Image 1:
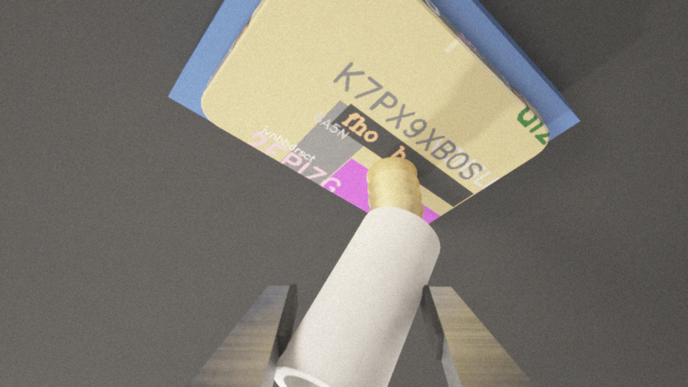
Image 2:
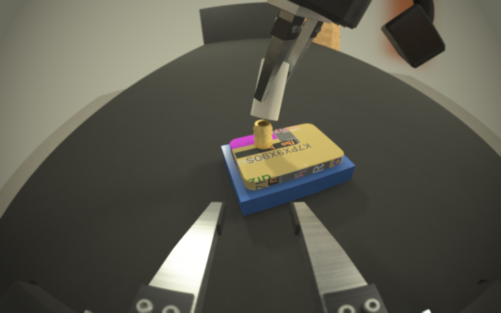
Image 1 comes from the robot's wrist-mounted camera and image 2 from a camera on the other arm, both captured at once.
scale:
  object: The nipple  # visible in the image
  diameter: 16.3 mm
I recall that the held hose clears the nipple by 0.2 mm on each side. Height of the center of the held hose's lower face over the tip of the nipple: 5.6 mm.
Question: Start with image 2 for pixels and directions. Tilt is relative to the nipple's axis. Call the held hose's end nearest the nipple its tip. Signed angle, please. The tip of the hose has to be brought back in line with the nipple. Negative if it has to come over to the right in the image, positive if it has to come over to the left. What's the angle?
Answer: -15°
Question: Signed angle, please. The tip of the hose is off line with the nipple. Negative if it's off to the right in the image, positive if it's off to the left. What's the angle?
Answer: 15°
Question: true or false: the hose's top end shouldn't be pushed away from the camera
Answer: true
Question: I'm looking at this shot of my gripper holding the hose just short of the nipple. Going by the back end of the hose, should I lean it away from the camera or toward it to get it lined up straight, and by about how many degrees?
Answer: Toward the camera, 22°
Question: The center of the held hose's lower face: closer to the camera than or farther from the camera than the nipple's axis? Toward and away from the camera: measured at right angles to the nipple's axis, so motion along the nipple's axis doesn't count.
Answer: closer
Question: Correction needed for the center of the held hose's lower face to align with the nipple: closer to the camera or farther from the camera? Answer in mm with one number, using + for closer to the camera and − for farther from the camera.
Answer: -0.9
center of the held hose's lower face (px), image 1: [400, 236]
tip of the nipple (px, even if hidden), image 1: [398, 225]
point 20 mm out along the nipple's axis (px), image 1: [405, 286]
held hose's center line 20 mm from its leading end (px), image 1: [371, 294]
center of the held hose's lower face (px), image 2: [264, 117]
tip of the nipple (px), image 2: [262, 123]
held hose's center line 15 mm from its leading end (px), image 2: [267, 99]
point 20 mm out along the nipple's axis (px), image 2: [261, 100]
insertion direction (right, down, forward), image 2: [0.07, 0.79, 0.61]
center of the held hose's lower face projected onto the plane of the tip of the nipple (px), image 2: [264, 123]
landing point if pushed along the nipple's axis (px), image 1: [398, 221]
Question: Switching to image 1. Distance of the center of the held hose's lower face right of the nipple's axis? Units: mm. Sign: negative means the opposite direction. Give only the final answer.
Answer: +0.3
